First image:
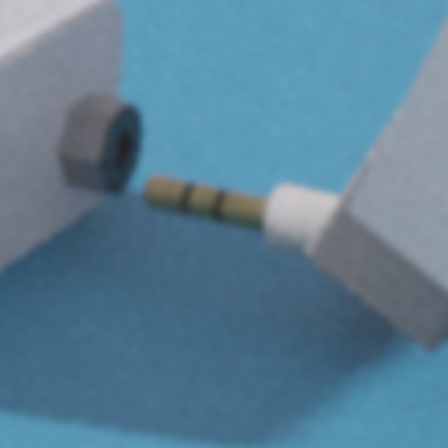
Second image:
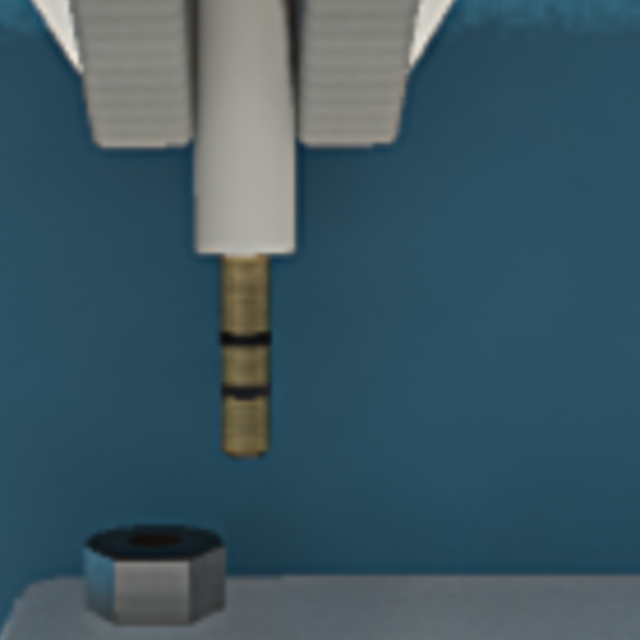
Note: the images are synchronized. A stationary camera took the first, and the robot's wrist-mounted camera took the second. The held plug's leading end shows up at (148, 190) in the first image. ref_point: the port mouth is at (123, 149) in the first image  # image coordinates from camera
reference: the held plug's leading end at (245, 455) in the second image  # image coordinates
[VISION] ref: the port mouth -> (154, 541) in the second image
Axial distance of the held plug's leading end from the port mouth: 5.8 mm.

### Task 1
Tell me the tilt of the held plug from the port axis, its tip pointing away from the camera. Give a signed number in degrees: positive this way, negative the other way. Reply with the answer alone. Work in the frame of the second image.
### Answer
0
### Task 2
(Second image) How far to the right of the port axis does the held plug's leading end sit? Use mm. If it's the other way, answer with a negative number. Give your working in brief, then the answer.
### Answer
Tip at (245, 455), port at (154, 541)
Gap along the axis ≈ 5.8 mm
Pushed straight in, it lands at (246, 536)
Its miss has a component of 91.9 px to the right
Scale that way ≈ 14.22 px/mm
Offset = 91.9 / 14.22 = 6.5 mm
So: +6.5
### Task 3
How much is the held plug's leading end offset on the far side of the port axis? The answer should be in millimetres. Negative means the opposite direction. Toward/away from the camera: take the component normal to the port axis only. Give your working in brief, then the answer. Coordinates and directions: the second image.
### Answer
The second image: tip at (245, 455), port at (154, 541)
The first image: tip at (148, 190), port at (123, 149)
Let g be the gap along the axis, d the offset away from the second image's camera, and s the offset to the right in the second image
s ≈ 6.5 mm
In the second image it looks 5.8 mm out along the axis: 0.97 g + 0.24 d - 0.01 s = 5.8
In the first image it looks 3.5 mm across the axis (down is positive): 0.93 d + 0.38 s = 3.5
Solving: g = 5.8 mm, d = 1.1 mm
So: +1.1
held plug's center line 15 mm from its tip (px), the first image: (287, 220)
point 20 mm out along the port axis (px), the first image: (306, 188)
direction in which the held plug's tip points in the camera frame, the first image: [-0.96, -0.22, 0.18]
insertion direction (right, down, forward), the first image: [-0.96, -0.22, 0.18]
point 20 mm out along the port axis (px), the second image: (148, 249)
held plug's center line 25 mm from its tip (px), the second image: (244, 78)
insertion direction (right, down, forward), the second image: [0.01, 0.96, 0.29]
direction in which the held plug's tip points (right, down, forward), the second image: [0.01, 0.96, 0.29]
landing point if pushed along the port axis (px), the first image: (95, 178)
